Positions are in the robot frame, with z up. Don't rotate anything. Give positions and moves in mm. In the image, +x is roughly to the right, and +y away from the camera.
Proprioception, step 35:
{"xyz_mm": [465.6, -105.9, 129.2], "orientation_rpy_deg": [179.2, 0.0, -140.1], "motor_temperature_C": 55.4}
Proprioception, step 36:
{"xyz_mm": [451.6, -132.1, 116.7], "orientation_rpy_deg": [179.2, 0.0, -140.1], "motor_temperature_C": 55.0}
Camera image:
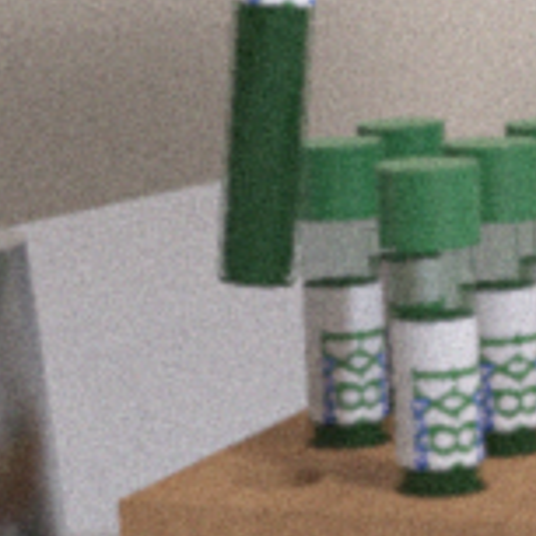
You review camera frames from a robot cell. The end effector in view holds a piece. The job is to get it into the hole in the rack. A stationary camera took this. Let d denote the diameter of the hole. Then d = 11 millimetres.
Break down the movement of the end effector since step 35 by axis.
[-14.0, -26.2, -12.5]
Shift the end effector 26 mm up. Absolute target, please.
[451.6, -132.1, 142.7]
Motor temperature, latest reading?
55.0 C
